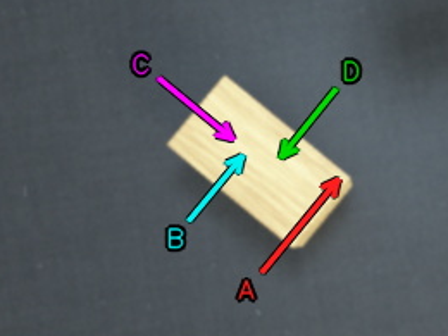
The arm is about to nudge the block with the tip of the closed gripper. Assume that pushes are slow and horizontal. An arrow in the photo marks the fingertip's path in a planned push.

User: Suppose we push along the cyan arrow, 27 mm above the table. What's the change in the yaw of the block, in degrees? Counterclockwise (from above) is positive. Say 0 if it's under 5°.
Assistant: -36
